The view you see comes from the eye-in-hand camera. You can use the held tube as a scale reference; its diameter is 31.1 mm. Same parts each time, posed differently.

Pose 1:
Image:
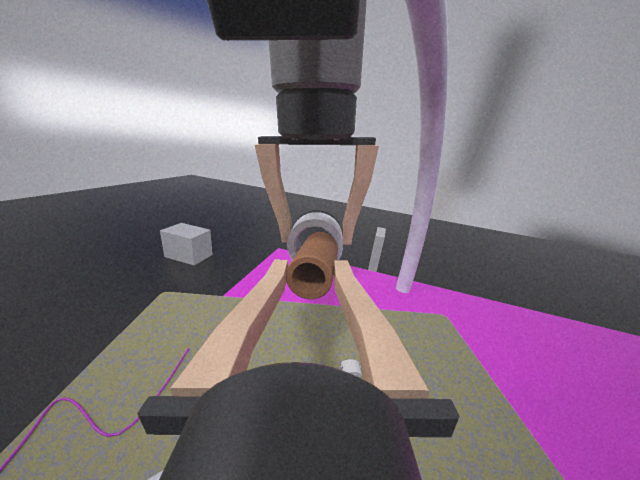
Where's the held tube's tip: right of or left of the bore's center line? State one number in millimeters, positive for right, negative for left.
5.7
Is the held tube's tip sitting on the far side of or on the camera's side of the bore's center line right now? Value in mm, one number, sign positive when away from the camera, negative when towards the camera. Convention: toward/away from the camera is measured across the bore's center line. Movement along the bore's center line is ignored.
0.3
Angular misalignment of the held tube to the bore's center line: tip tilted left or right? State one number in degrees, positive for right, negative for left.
5
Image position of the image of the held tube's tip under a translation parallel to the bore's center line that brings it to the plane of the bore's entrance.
(321, 247)
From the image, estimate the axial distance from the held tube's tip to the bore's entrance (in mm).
1.9 mm

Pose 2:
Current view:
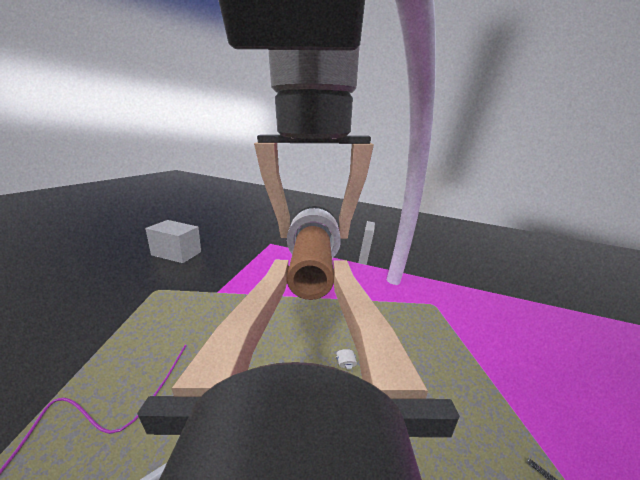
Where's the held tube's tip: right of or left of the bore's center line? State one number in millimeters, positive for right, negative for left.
-0.5
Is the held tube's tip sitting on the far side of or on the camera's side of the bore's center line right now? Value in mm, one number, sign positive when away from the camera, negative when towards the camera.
-3.4
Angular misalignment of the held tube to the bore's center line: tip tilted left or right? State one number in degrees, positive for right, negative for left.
0
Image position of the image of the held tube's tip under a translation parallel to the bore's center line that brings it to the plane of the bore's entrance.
(313, 237)
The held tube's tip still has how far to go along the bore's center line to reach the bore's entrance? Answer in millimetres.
Hard to tell from this far: probably 4 to 28 mm. A closer look would settle it.

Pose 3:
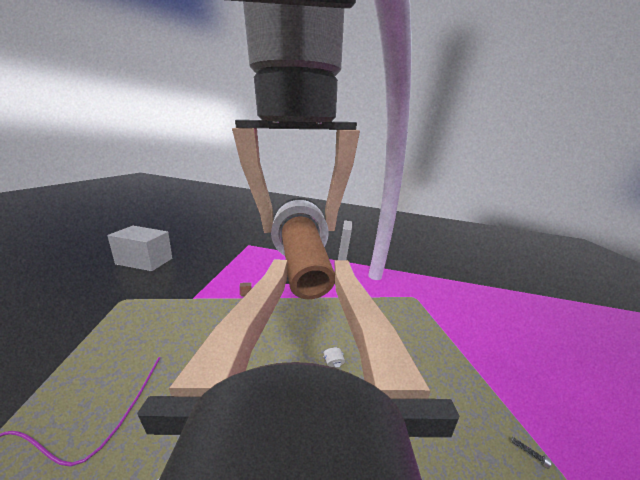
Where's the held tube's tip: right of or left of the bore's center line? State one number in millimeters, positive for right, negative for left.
-0.6
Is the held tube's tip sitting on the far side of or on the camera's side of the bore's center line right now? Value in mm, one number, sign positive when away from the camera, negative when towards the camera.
-3.1
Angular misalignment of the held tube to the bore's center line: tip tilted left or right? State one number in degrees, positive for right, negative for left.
-6
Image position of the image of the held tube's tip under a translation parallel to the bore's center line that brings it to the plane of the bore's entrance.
(299, 230)
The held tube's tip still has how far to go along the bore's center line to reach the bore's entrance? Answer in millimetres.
Hard to tell from this far: probably 0 to 19 mm. A closer look would settle it.

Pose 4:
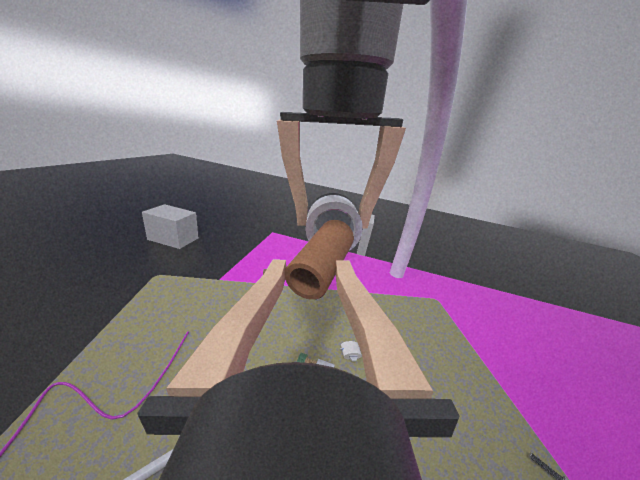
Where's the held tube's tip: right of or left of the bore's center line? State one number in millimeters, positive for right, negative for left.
1.5
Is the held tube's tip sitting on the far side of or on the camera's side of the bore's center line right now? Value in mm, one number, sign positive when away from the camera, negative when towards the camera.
2.9
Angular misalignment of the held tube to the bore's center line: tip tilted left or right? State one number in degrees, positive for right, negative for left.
23
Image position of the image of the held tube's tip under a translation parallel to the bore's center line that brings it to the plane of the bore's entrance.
(336, 232)
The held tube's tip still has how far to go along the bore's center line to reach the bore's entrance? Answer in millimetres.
Hard to tell from this far: probably 1 to 24 mm. A closer look would settle it.

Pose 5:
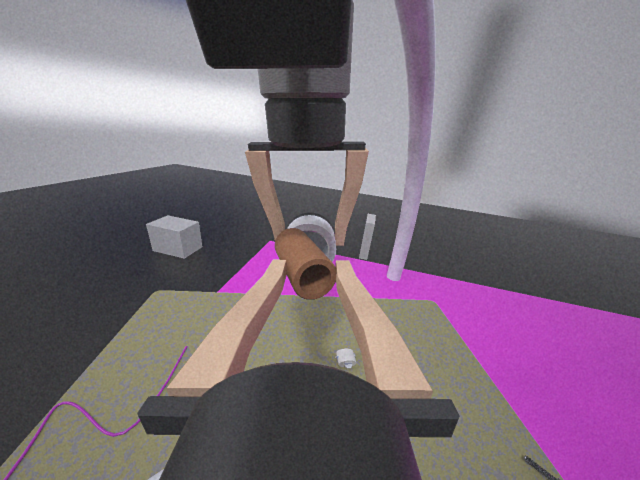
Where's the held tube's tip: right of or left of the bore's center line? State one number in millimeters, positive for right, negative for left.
-16.3
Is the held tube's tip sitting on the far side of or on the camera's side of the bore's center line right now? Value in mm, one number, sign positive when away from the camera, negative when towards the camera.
-5.9
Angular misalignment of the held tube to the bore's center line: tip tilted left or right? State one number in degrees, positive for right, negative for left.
-19
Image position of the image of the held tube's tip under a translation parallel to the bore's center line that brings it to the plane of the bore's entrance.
(292, 240)
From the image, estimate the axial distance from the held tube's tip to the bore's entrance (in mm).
8.3 mm

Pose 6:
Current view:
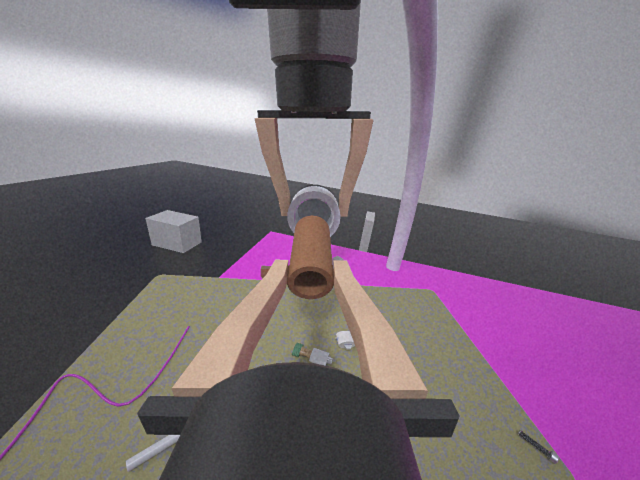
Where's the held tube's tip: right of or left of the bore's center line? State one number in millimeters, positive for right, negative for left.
-0.3
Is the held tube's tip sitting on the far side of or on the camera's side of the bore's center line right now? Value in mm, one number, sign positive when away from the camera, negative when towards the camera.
4.8
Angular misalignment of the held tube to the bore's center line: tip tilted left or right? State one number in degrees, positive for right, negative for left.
-2
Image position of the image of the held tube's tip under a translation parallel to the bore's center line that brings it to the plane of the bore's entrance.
(313, 222)
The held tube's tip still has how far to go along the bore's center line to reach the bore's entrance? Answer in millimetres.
Hard to tell from this far: probably 17 to 41 mm. A closer look would settle it.

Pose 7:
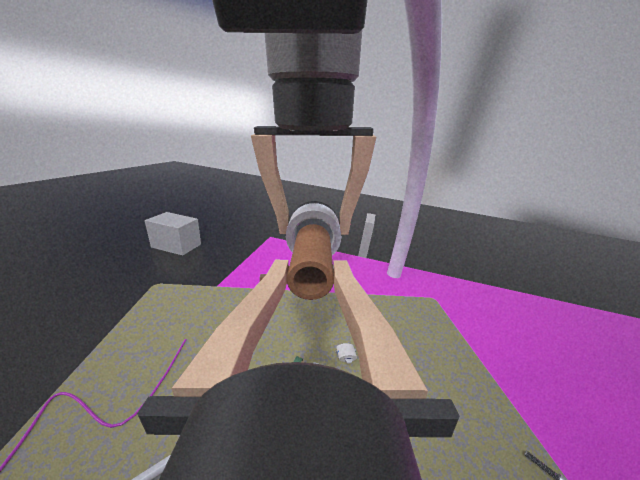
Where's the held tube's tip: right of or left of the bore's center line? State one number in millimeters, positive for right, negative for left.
0.0
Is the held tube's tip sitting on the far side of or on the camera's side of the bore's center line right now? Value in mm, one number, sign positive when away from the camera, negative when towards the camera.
0.0
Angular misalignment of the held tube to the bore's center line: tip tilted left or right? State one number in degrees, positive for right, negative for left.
0
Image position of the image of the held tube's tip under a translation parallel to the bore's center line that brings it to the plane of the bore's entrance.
(313, 237)
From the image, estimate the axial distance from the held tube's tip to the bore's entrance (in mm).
6.8 mm

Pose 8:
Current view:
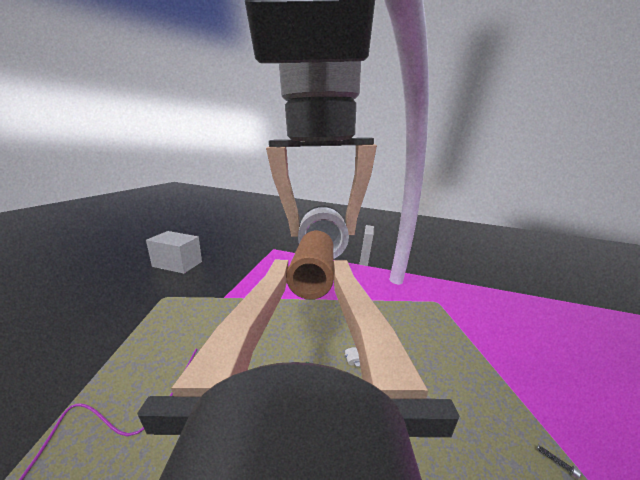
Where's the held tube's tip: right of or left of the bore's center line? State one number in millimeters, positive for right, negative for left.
-6.9
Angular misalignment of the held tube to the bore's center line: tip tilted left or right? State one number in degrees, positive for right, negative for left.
4
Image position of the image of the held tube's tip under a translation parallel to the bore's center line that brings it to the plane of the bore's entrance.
(316, 237)
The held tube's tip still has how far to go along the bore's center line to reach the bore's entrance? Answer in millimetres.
Hard to tell from this far: probably 18 to 43 mm. A closer look would settle it.
